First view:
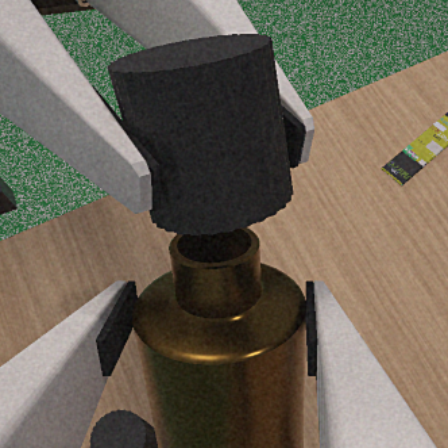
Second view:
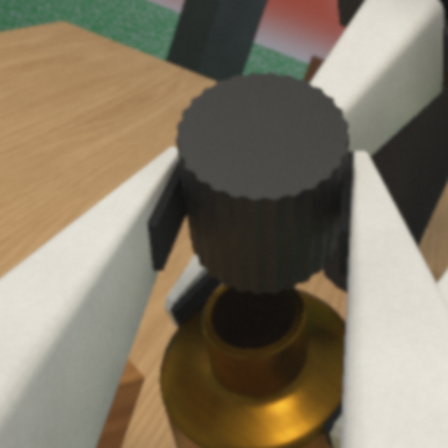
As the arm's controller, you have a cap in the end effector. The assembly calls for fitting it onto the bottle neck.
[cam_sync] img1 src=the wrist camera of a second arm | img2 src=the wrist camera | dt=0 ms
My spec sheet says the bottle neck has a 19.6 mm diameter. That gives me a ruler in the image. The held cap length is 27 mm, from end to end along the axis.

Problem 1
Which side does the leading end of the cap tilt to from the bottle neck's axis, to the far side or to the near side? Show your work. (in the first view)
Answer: If it were straight, the cap would be seen about 63° from end-on
It's seen about 68° from end-on
Its rear end leans 68 - 63 = 5° to the far side, so its leading end points to the near side
=> near side
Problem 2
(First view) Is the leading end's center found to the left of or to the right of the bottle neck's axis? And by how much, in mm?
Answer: right, 2.3 mm
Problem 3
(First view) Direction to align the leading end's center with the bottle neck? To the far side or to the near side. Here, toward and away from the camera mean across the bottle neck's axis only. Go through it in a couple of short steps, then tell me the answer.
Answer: The first view: leading end at (222, 201), bottle neck at (214, 242)
The second view: leading end at (265, 228), bottle neck at (253, 312)
Let g be the gap along the axis, d the offset away from the first view's camera, and s the offset to the right in the first view
s ≈ 2.3 mm
In the first view it looks 7.6 mm out along the axis: 0.86 g + 0.51 d - 0.01 s = 7.6
In the second view it looks 14.7 mm out along the axis: 0.6 g - 0.6 d + 0.53 s = 14.7
Solving: g = 13.9 mm, d = -8.5 mm
=> far side
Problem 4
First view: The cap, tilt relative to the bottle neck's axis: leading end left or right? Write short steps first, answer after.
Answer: Leading end at (222, 201)
20 mm back along its center line: (199, 94)
If it were straight, that would be at (214, 94)
The difference has a component of 14.6 px left
At about 5.91 px/mm, that's 14.6 / 5.91 = 2.5 mm
Its rear end leans asin(2.5 / 20) = 7° that way, so its leading end points right
=> right
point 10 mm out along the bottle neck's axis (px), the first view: (210, 200)
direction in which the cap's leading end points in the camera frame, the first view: [0.13, 0.83, 0.53]
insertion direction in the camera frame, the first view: [0.00, 0.81, 0.59]
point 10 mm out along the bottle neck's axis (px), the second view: (249, 279)
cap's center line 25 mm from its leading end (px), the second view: (264, 139)
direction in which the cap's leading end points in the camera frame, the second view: [-0.08, 0.67, 0.74]
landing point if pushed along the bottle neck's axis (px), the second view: (269, 276)
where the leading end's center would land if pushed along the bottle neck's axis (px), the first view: (227, 263)
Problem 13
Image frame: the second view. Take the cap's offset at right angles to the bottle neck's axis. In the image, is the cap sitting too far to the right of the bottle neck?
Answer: Yes
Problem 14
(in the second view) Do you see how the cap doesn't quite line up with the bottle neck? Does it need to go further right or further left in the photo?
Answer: It needs to go further left.
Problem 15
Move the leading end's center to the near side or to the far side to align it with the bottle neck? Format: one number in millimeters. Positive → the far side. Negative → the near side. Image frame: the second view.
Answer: -8.0
